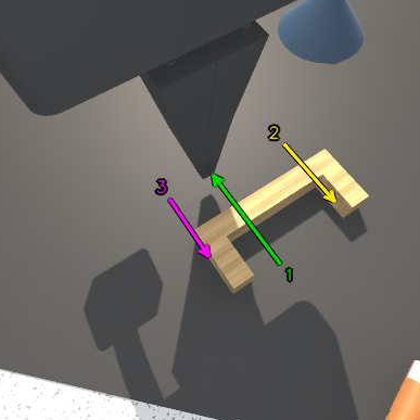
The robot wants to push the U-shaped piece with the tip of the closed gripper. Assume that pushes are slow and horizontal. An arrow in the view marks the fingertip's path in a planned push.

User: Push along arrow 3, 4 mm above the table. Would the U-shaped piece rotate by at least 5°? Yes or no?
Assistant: Yes
